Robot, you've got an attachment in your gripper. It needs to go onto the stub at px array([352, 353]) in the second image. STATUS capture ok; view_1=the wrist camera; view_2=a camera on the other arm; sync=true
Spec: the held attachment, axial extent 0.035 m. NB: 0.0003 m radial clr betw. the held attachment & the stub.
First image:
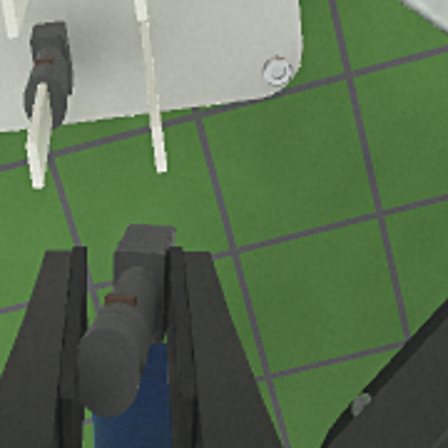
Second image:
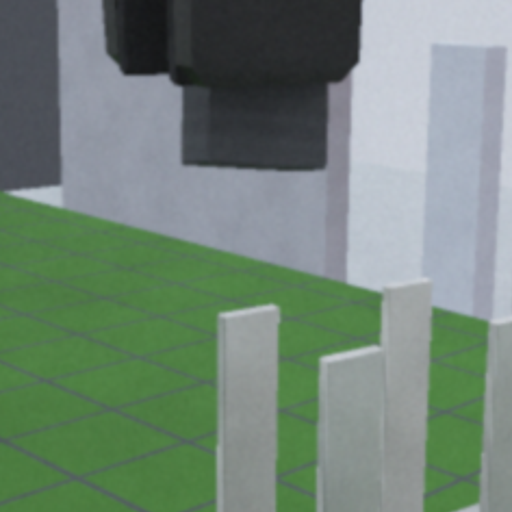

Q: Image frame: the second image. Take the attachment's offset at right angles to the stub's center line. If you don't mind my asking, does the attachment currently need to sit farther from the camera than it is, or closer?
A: farther
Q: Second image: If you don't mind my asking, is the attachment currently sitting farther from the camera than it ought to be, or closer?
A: closer
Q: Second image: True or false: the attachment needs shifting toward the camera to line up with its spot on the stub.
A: False
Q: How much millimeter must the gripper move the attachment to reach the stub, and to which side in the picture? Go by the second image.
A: 9.6 mm to the right
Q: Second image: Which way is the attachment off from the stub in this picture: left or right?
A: left
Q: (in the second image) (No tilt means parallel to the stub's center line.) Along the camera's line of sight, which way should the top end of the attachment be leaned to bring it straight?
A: Toward the camera
